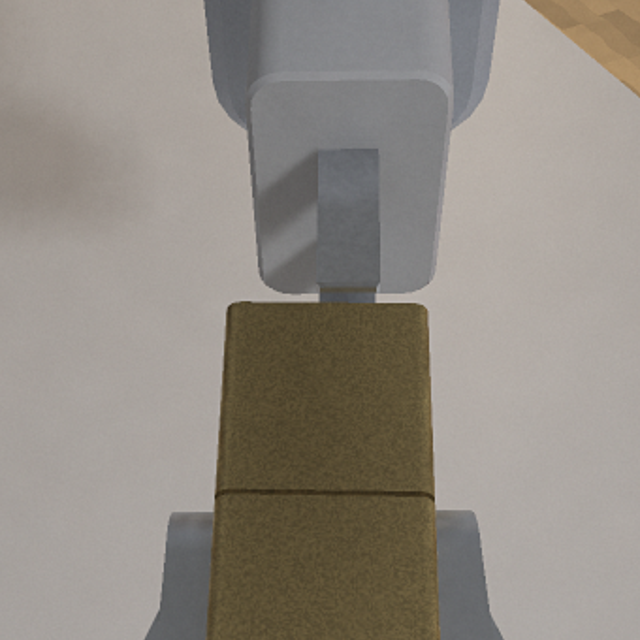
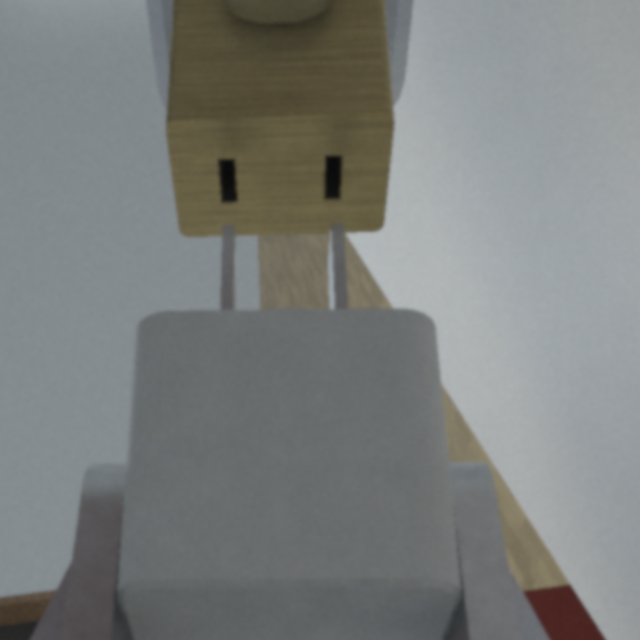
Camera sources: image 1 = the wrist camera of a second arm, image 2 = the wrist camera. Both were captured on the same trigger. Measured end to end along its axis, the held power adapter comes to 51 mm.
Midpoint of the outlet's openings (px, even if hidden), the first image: (325, 392)
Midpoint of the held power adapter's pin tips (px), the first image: (347, 332)
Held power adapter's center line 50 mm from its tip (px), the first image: (348, 12)
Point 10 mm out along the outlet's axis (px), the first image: (326, 314)
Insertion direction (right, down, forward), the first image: [-0.03, 0.89, -0.45]
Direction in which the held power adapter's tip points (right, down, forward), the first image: [-0.03, 0.89, -0.45]
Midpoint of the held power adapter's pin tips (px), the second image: (282, 241)
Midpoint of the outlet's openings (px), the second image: (280, 179)
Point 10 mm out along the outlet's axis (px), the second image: (281, 241)
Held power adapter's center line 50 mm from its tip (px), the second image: (287, 625)
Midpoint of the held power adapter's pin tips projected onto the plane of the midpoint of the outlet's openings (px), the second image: (282, 193)
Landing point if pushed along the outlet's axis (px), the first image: (347, 393)
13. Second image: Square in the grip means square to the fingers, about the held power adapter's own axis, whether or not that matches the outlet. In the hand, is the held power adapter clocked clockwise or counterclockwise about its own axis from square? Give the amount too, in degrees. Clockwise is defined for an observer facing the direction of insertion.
0 degrees
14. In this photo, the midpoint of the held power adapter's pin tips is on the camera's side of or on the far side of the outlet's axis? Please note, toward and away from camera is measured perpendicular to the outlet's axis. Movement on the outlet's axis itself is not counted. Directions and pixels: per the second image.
Far side
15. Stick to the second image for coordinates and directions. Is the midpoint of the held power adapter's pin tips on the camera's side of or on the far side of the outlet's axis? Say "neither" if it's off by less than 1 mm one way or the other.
Far side
